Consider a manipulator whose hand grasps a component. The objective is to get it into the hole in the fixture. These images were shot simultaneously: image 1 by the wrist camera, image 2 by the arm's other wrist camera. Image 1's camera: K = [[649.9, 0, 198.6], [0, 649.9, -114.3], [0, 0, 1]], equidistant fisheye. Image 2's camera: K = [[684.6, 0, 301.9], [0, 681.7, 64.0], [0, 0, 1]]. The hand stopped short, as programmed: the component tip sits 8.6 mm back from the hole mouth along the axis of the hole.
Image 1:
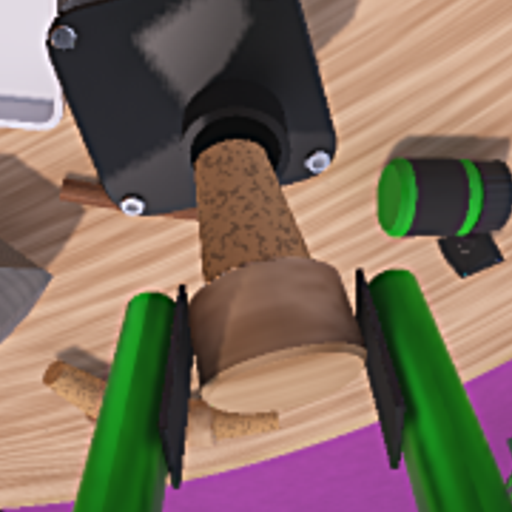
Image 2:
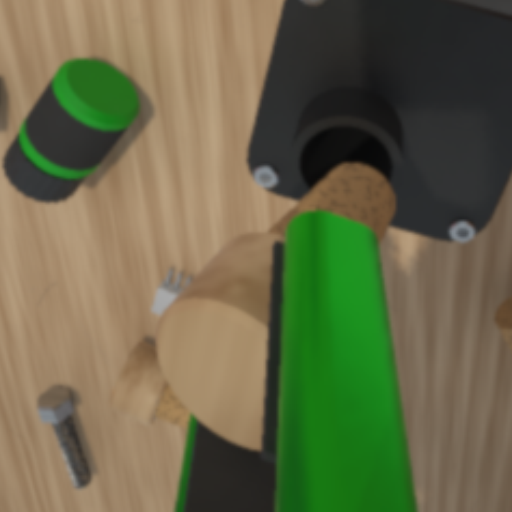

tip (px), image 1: [230, 164]
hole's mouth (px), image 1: [235, 154]
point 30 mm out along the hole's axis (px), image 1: [239, 249]
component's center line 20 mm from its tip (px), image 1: [252, 250]
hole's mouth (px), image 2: [345, 166]
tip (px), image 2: [360, 195]
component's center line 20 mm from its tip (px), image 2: [313, 261]
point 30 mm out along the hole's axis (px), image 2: [331, 270]
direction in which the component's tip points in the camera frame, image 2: [0.44, -0.37, 0.82]
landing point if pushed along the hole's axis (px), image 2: [362, 170]
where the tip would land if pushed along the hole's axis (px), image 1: [229, 141]
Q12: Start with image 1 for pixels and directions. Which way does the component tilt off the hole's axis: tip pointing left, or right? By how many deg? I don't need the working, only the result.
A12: 8.9° left
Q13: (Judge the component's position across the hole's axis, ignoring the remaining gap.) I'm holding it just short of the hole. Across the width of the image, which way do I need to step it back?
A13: To the right.
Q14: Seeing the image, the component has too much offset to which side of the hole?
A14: The left
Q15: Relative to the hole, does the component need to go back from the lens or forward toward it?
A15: Back from the lens, 3.2 mm.
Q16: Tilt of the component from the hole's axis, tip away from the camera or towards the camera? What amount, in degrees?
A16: 16.7° towards
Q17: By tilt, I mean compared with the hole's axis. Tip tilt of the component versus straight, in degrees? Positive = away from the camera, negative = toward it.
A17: -16.7°
